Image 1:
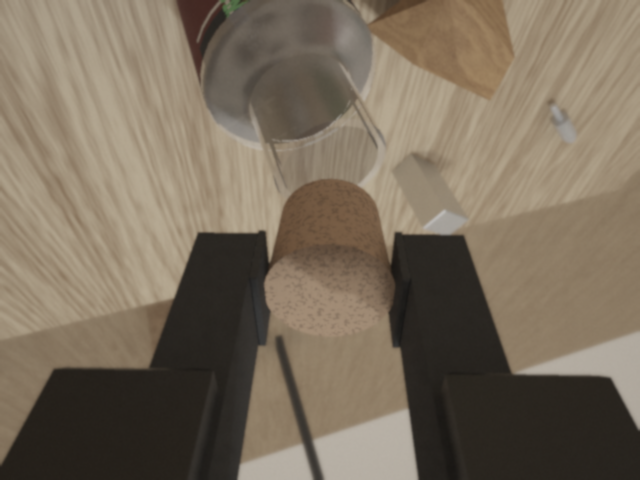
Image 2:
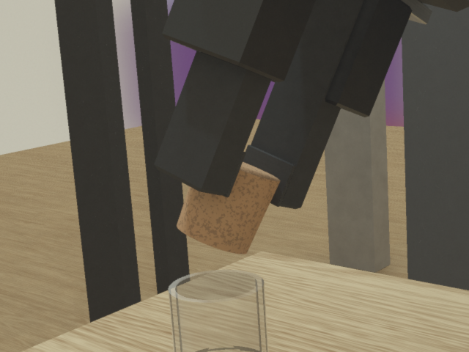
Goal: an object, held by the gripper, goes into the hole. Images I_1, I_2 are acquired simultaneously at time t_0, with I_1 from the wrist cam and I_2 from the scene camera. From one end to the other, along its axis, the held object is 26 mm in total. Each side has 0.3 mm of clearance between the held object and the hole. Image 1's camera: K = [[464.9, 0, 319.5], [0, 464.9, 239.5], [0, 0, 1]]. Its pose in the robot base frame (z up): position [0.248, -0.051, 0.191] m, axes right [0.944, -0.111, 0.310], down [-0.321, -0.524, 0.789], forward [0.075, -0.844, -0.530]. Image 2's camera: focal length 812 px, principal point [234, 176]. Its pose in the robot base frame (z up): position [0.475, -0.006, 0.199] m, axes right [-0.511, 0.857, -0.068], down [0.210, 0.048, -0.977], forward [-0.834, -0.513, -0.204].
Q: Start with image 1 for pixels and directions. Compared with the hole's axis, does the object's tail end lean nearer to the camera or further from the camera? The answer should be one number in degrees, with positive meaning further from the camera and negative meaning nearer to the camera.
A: -22
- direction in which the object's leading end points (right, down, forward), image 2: [-0.36, 0.93, 0.11]
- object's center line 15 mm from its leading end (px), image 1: [329, 259]
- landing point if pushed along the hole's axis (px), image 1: [313, 181]
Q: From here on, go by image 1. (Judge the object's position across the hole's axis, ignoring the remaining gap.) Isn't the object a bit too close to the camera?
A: No
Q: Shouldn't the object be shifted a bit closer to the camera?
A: Yes
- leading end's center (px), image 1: [330, 220]
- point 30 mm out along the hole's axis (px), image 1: [373, 257]
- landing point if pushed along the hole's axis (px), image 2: [215, 278]
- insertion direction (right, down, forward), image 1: [-0.31, -0.79, 0.53]
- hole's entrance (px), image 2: [216, 285]
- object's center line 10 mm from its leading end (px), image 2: [222, 210]
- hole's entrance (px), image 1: [331, 165]
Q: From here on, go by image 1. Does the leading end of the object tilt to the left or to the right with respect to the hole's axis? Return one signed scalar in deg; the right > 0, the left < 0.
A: 13
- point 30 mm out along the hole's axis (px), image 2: [209, 195]
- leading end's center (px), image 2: [212, 238]
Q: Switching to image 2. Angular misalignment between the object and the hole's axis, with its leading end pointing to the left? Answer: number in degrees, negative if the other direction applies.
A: 25
